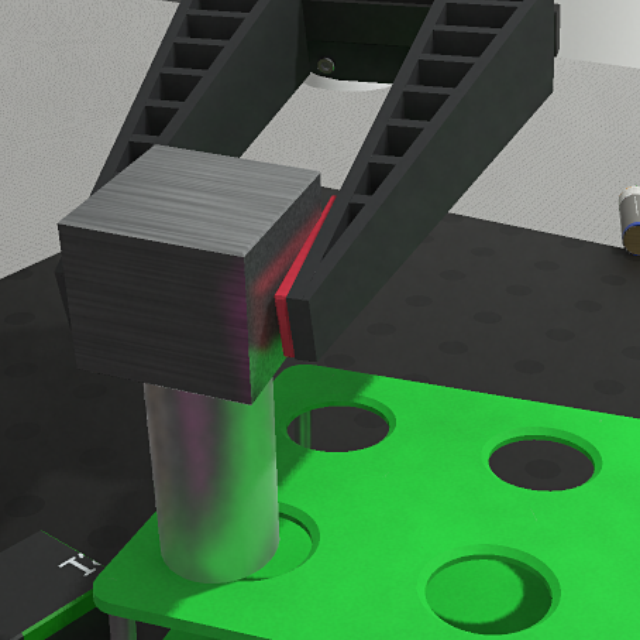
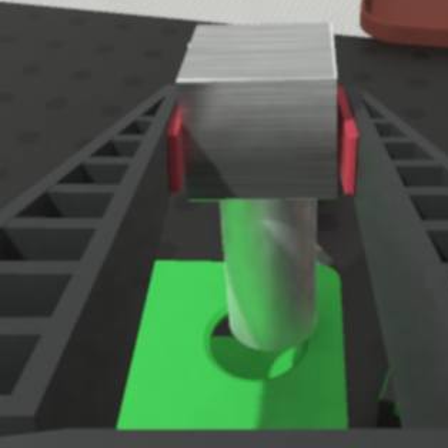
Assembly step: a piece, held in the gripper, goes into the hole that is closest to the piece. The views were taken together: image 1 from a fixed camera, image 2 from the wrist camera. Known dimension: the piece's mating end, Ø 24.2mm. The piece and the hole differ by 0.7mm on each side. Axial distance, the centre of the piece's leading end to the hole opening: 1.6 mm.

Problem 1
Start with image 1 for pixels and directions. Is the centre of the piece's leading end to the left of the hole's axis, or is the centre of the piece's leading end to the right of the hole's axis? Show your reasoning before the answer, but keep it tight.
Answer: Tip at [220, 541], hole at [251, 538]
Gap along the axis ≈ 1.6 mm
Pushed straight in, it lands at [220, 547]
Its miss has a component of 30.5 px to the left
Scale that way ≈ 4.89 px/mm
Offset = 30.5 / 4.89 = 6.2 mm
Answer: Left
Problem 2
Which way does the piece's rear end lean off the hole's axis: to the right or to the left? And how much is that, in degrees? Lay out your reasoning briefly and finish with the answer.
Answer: Tip at [220, 541]
50 mm back along its center line: [205, 337]
If it were straight, that would be at [211, 321]
The difference has a component of 5.3 px to the left
At about 5.41 px/mm, that's 5.3 / 5.41 = 1.0 mm
Its rear end leans asin(1.0 / 50) = 1° that way, so its tip points to the right
Answer: Left, 1°
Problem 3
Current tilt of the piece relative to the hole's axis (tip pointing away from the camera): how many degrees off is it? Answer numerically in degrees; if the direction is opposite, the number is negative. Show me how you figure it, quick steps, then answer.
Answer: If it were straight, the piece would be seen about 55° from end-on
It's seen about 48° from end-on
Its rear end leans 55 - 48 = 7° nearer to the camera, so its tip points further from the camera
Answer: 7
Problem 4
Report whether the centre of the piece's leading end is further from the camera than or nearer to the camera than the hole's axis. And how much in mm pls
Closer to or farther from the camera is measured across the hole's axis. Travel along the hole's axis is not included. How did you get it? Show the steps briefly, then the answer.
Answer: Image 1: tip at [220, 541], hole at [251, 538]
Image 2: tip at [273, 318], hole at [256, 336]
Let g be the gap along the axis, d the offset away from image 1's camera, and s the offset to the right in image 1
s ≈ -6.2 mm
In image 1 it looks -0.1 mm out along the axis: 0.82 g + 0.57 d + 0.01 s = -0.1
In image 2 it looks 4.6 mm out along the axis: 0.64 g - 0.71 d - 0.29 s = 4.6
Solving: g = 1.7 mm, d = -2.5 mm
Answer: Nearer, 2.5 mm
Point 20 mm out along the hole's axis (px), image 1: [248, 456]
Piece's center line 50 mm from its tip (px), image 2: [265, 161]
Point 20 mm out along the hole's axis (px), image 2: [254, 284]
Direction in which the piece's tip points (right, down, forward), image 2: [0.04, 0.89, 0.45]
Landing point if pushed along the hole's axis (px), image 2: [273, 322]
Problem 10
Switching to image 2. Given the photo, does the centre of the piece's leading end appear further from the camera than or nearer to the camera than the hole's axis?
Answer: Further
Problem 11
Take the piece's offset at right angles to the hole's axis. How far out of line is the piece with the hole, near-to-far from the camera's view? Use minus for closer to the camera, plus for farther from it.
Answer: +4.7 mm
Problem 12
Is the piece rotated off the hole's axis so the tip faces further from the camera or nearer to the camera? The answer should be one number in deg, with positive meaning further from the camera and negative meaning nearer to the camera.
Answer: -7
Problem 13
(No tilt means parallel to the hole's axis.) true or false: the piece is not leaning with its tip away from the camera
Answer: true
